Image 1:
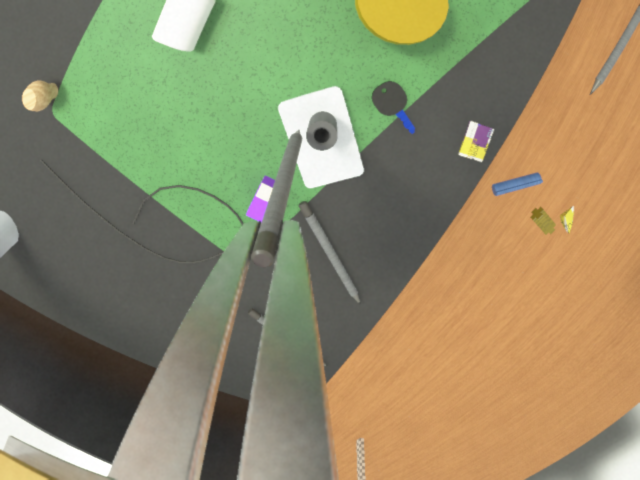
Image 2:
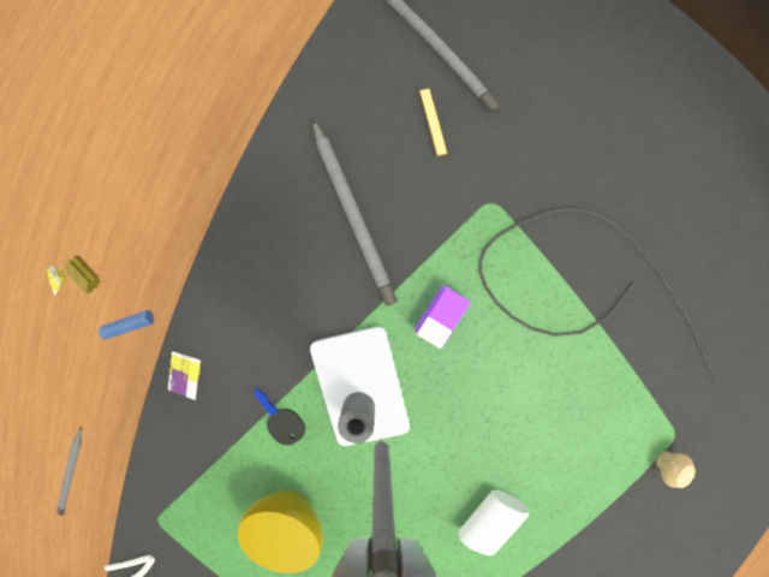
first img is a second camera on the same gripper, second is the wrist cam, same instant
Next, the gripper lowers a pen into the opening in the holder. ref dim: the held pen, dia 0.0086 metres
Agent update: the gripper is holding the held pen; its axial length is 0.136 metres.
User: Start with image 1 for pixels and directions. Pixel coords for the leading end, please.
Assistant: (298, 129)
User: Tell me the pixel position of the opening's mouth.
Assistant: (321, 136)
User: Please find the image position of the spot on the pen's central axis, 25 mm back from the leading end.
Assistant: (294, 143)
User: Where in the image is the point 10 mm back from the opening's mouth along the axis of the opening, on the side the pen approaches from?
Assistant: (321, 139)
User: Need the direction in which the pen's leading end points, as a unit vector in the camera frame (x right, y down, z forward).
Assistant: [0.05, -0.62, 0.78]
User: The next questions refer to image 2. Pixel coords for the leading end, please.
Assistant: (381, 437)
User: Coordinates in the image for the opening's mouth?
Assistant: (355, 427)
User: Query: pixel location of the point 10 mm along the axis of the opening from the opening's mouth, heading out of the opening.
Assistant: (354, 434)
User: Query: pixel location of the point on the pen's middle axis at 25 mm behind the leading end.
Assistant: (381, 453)
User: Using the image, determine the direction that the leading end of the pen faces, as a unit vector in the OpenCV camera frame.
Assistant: [-0.02, 0.01, 1.00]
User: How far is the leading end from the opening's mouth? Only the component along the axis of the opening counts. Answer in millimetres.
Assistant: 1.6 mm
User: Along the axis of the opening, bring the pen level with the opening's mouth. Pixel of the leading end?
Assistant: (381, 436)
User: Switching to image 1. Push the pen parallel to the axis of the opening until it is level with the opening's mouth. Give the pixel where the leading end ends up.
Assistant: (299, 129)
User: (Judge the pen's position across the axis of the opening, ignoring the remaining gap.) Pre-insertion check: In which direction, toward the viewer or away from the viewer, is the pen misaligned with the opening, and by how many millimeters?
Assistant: Toward the viewer, 1.5 mm
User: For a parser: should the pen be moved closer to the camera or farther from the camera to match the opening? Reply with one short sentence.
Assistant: It should be moved farther from the camera.
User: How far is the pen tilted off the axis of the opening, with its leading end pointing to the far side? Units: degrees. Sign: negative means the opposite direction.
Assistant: -5.7
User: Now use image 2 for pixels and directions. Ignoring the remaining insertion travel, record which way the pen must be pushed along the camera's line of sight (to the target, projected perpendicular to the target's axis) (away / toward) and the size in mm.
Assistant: Toward, 4.4 mm
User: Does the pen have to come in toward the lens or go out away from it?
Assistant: in
